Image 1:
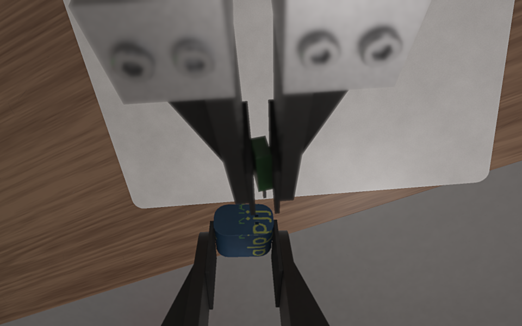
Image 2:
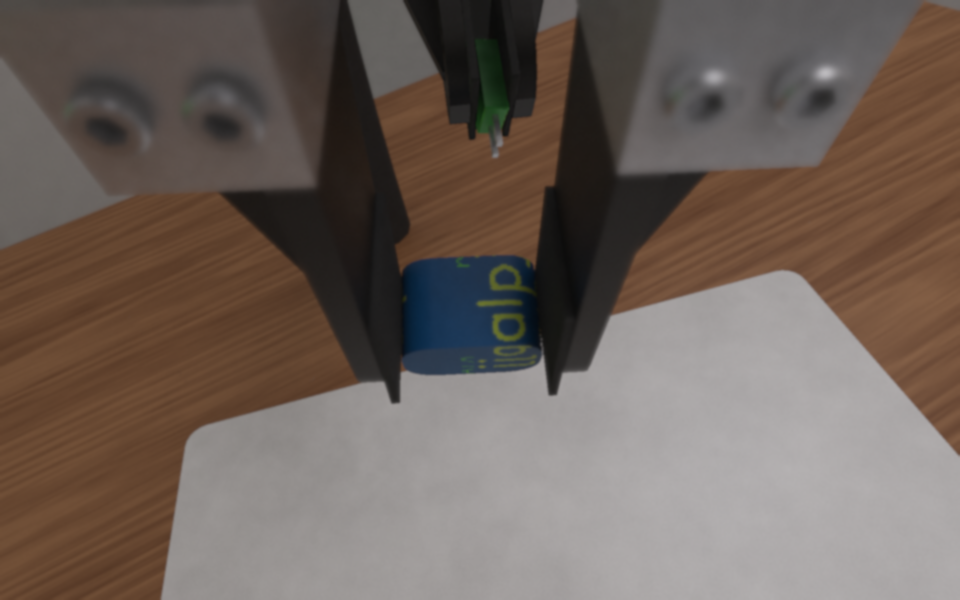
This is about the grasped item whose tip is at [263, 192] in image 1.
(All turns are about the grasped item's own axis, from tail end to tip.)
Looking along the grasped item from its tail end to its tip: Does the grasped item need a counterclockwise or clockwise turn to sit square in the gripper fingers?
clockwise
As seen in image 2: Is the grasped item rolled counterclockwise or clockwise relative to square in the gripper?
clockwise
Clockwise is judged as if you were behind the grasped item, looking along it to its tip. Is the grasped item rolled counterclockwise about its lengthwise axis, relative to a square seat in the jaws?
yes
